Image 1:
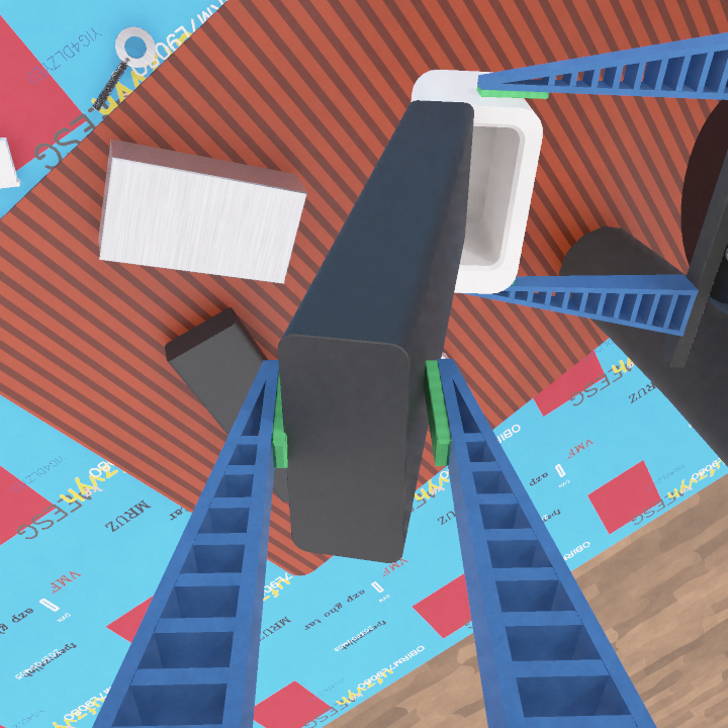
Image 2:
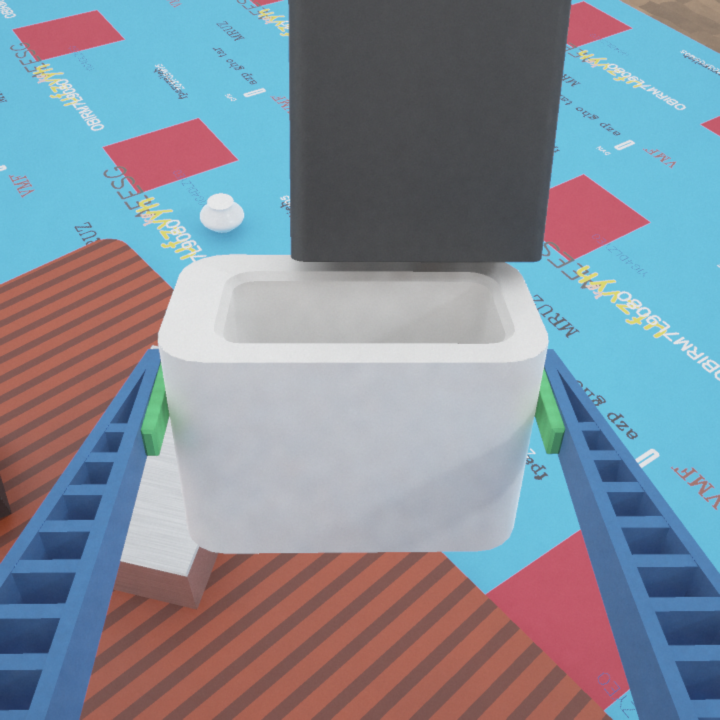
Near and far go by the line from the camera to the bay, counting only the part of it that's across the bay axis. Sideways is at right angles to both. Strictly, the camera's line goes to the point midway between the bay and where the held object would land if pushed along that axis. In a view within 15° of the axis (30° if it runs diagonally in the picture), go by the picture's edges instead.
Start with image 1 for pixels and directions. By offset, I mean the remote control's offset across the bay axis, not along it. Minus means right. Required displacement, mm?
-8.5 mm
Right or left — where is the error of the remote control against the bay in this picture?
Left
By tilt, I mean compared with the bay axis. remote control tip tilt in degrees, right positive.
11
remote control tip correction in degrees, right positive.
-11
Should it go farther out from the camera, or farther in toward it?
Farther out from the camera, 14.0 mm.
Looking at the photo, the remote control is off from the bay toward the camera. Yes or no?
Yes
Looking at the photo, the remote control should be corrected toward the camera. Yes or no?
No
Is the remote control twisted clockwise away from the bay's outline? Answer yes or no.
No
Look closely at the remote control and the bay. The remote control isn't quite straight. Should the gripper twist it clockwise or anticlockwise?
clockwise
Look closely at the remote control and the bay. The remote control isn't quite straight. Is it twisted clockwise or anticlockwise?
anticlockwise
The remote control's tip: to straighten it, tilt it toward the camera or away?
Toward, by 6°.
